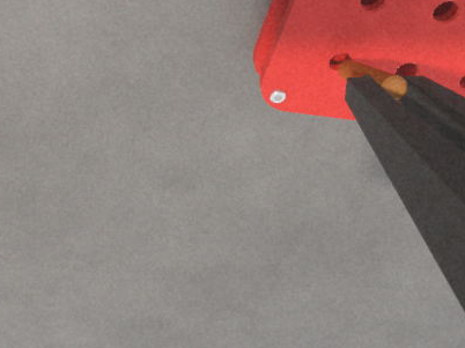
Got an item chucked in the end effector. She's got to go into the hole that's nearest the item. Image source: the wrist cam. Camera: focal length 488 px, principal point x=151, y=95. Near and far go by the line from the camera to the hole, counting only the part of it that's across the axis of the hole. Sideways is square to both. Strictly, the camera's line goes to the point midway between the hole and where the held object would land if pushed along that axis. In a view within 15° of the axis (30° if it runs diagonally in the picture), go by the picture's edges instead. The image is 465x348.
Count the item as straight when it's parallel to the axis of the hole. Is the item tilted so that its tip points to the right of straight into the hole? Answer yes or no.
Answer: no
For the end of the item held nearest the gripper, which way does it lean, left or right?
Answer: right
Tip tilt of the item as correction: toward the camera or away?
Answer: As correction, the tip should be tilted 27° toward the camera.
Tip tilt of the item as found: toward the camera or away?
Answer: As found, the tip is tilted 27° away from the camera.
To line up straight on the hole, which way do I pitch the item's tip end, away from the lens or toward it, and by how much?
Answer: Toward the lens, 27°
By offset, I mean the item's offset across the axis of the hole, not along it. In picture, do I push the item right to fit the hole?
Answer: No
